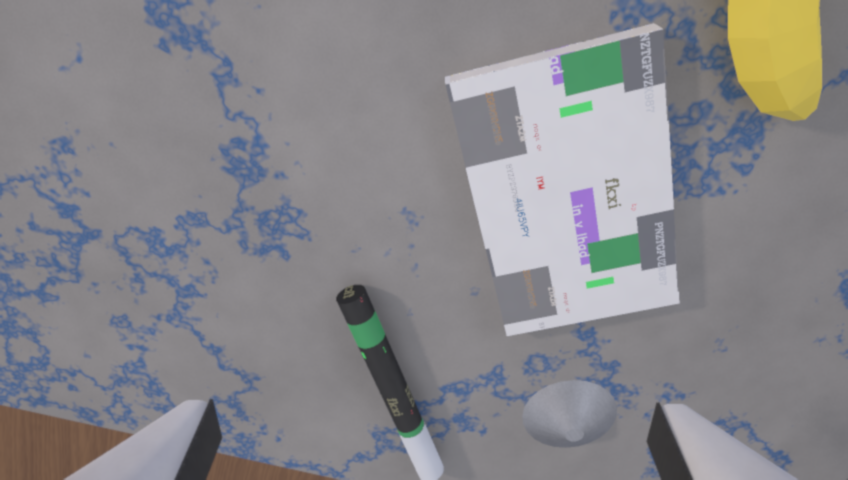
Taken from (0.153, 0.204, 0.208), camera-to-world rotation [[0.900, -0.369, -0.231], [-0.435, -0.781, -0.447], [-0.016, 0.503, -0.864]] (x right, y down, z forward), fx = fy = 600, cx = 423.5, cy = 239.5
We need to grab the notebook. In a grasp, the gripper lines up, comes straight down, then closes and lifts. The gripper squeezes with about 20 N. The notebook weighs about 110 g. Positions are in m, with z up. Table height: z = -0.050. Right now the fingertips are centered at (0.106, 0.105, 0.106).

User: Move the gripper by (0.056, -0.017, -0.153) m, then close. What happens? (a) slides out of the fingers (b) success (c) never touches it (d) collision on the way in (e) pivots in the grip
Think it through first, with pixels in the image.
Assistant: Open fingertips: (446, 147) and (677, 147)
Their height above the table: 0.003 m
Way in: clear.
The fingers overlap it by 0.009 m from their tips.
Width at the pads: 0.093 m
Once gripped, the pads press on it about 15° from head-on.
Weight: about 110 g
Center of mass: (571, 198), 0.025 m horizontally from the middle of where it's gripped
The pads can hold that.
Answer: b
